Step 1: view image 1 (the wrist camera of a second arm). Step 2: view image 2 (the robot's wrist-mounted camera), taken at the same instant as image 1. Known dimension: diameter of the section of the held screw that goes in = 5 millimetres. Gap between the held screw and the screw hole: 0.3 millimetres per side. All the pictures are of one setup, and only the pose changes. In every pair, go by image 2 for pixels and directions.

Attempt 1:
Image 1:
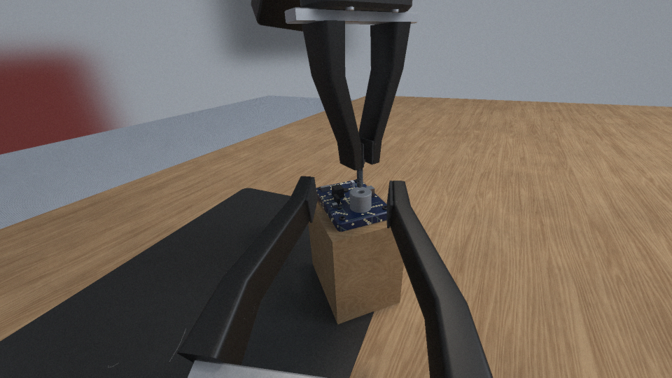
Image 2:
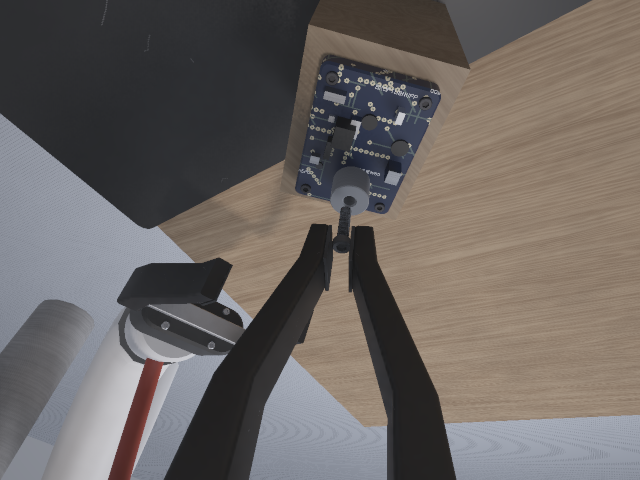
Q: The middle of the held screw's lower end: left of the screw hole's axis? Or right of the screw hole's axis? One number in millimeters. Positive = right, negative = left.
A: -1.1
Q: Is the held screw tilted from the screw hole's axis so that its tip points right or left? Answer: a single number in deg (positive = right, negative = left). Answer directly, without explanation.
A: 0.0
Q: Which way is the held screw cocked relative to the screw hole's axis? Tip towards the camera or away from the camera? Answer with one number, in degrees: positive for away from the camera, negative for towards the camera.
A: 0.0

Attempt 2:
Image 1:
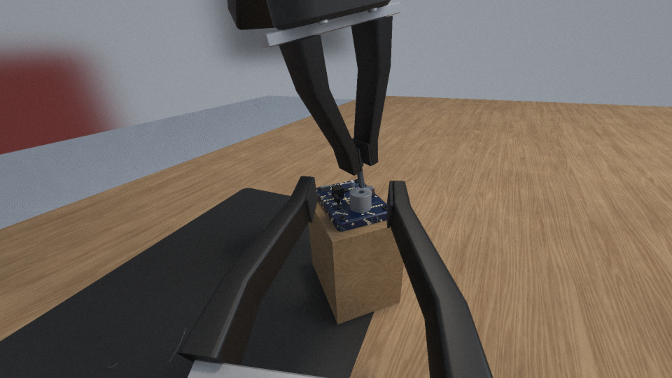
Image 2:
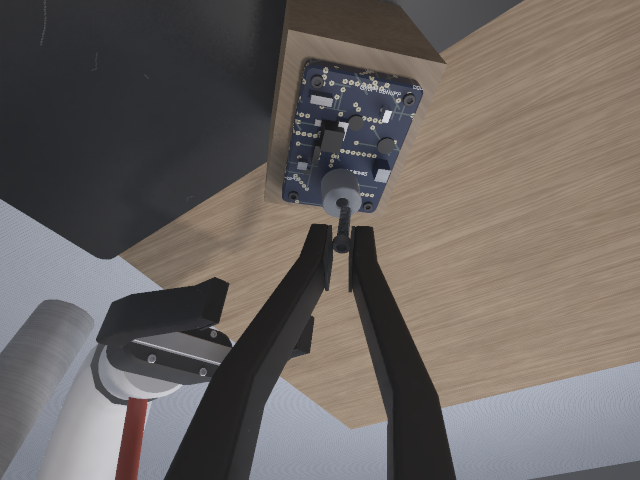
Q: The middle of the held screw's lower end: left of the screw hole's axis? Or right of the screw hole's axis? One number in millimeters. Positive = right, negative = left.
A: 1.2
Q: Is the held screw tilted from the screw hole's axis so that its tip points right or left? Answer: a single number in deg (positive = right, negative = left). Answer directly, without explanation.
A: 10.2

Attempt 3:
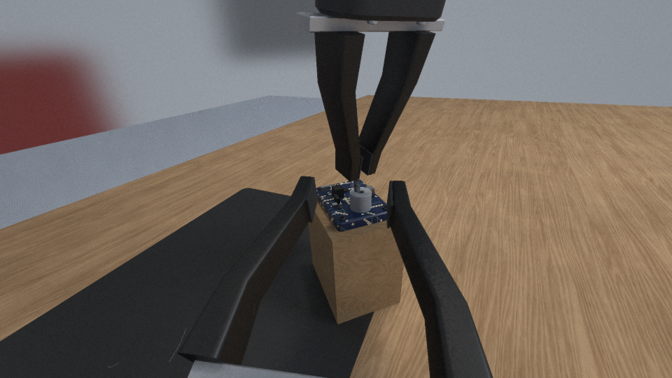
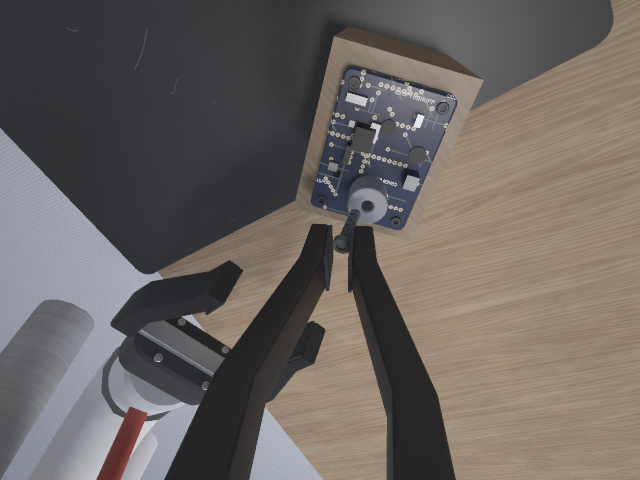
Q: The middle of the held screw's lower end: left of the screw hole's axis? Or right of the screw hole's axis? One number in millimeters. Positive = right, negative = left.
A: -4.9
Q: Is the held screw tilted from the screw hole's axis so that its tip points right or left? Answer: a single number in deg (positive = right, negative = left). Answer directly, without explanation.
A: 11.2
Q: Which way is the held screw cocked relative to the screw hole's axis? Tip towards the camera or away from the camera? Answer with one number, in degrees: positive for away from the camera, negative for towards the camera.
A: -11.0
